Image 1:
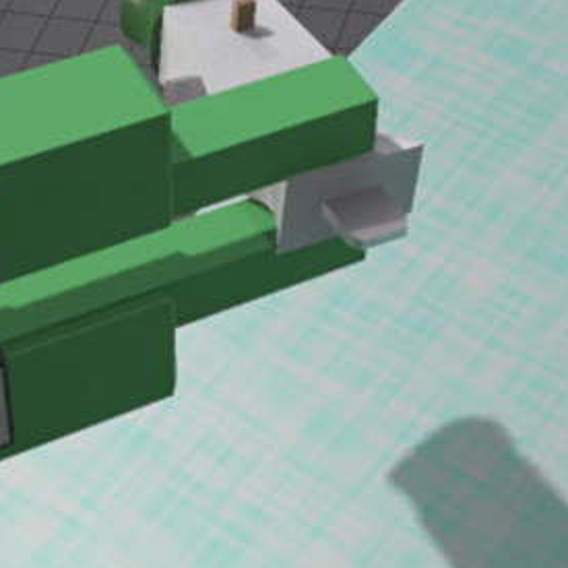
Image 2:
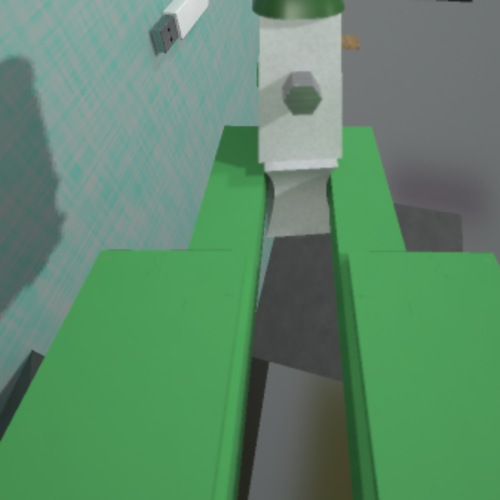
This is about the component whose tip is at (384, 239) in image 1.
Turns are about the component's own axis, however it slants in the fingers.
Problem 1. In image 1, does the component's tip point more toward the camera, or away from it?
Toward
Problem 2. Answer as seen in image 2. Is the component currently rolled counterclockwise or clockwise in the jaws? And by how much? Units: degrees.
5° counterclockwise
